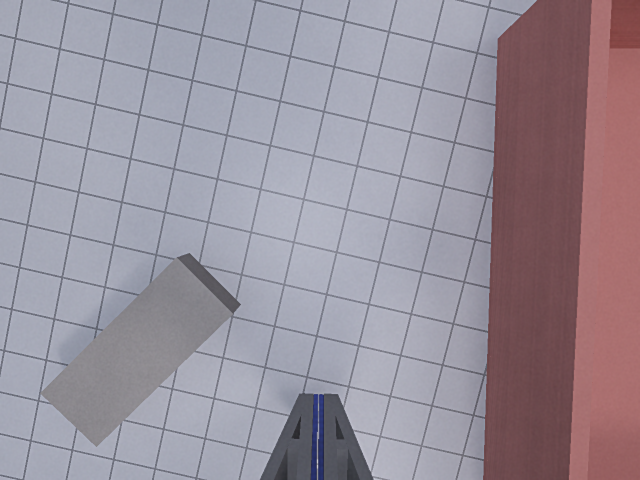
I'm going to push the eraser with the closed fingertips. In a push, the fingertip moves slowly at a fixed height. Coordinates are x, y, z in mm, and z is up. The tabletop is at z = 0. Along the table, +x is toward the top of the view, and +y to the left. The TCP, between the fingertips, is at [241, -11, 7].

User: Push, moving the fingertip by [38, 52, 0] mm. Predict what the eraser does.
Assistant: It slides, and turns counterclockwise by about 45° (seen from above).
